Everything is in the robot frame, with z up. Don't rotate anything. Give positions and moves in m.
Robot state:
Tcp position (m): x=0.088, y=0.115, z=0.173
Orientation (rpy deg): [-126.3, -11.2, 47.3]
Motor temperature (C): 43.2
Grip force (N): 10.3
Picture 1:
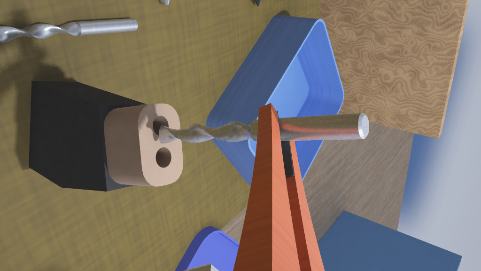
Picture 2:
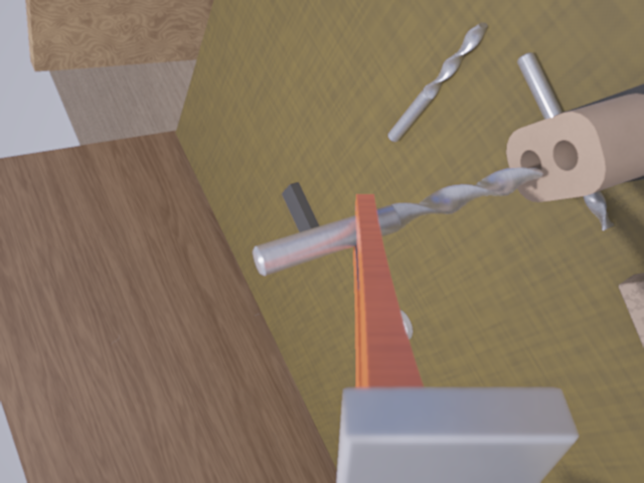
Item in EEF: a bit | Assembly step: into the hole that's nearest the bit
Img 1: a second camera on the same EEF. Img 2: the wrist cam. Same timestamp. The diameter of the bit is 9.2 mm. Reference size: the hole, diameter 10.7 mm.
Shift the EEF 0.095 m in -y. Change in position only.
x=0.000, y=-0.095, z=0.000
